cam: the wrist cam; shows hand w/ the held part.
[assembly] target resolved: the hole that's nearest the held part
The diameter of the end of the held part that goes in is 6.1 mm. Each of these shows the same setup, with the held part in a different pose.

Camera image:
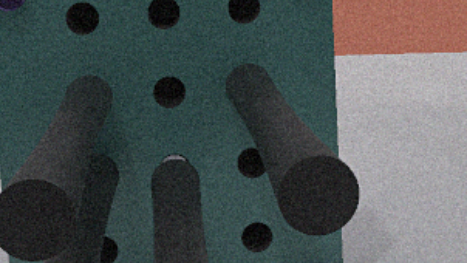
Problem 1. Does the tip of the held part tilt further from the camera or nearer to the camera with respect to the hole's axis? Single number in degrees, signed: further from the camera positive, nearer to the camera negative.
0
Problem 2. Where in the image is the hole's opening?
(175, 169)
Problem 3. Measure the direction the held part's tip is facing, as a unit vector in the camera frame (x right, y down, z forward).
[-0.08, -0.13, 0.99]

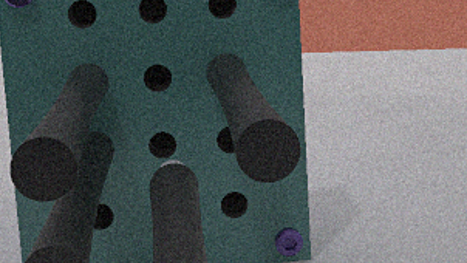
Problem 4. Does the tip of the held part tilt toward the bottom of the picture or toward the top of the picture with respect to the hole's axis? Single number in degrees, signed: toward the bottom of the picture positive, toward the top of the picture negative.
1
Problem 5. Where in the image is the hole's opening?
(162, 145)
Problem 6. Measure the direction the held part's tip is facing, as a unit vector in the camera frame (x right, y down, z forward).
[-0.09, -0.11, 0.99]

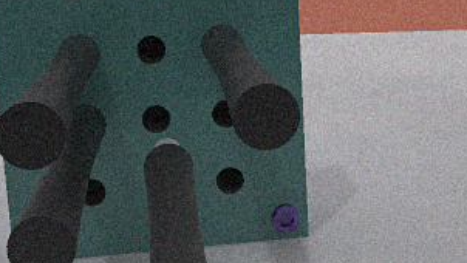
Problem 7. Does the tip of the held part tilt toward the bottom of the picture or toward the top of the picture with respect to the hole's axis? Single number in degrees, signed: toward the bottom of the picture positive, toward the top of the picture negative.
-2
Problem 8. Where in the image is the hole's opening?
(156, 119)
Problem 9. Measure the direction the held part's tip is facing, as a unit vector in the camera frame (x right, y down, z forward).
[-0.10, -0.18, 0.98]

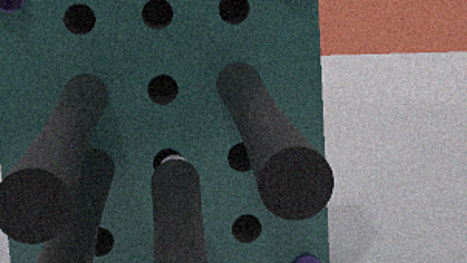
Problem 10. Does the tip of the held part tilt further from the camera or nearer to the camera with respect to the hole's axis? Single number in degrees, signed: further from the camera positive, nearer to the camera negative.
0
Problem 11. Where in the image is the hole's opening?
(168, 163)
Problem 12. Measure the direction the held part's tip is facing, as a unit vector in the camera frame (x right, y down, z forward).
[-0.08, -0.13, 0.99]

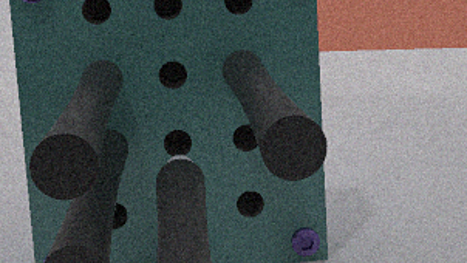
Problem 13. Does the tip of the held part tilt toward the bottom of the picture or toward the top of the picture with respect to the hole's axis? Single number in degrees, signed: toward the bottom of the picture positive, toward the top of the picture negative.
0
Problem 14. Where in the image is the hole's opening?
(177, 143)
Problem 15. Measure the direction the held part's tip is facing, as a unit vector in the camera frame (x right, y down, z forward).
[-0.07, -0.13, 0.99]

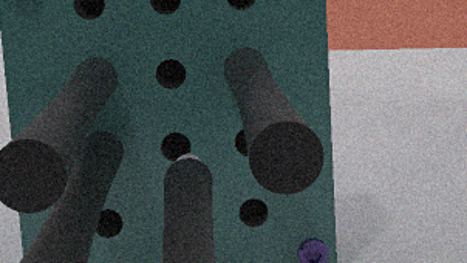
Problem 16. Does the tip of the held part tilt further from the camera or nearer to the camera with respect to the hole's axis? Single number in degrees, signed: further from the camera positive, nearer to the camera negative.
0
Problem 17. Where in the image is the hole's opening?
(176, 147)
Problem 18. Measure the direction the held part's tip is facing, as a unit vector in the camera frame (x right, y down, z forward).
[-0.04, -0.13, 0.99]

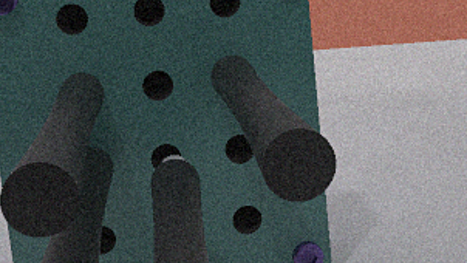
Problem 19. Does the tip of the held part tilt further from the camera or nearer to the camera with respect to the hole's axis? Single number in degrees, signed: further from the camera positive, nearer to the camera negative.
0
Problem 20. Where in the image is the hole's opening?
(166, 158)
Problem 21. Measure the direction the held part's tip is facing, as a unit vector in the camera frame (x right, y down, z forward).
[-0.08, -0.13, 0.99]

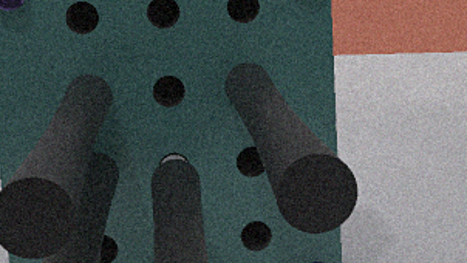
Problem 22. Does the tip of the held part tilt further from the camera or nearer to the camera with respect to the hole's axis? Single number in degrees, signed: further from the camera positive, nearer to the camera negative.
0
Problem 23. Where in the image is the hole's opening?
(174, 168)
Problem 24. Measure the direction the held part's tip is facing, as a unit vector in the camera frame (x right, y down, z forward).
[-0.08, -0.13, 0.99]
